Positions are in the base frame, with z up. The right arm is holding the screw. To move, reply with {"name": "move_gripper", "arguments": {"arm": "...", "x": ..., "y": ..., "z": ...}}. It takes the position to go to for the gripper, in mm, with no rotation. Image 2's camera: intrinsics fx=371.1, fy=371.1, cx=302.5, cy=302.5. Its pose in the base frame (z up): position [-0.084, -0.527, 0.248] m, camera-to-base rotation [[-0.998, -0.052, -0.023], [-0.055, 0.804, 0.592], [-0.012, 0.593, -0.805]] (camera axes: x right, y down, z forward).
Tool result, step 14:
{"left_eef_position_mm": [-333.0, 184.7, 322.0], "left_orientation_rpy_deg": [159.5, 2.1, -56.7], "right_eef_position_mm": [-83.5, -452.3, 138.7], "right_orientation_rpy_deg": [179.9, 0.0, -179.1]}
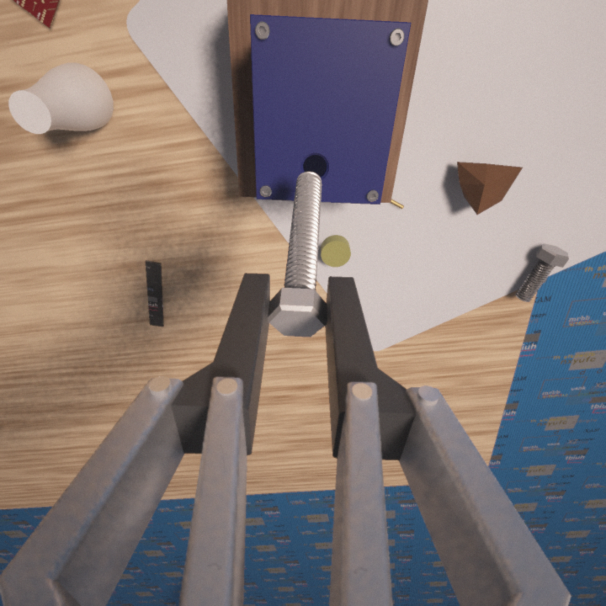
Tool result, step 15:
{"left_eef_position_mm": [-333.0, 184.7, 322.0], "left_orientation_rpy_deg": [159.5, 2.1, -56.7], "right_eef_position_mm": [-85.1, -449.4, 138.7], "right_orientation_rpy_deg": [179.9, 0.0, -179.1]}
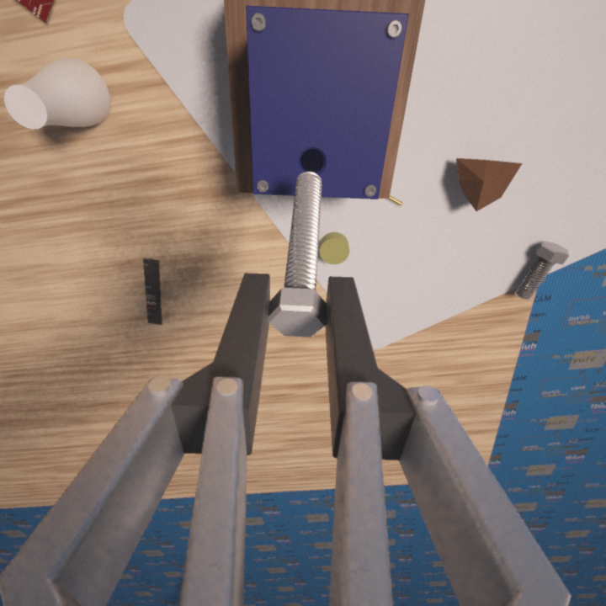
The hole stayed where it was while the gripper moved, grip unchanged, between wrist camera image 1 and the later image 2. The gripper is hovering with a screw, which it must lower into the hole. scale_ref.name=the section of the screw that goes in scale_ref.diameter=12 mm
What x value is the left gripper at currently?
-333.0
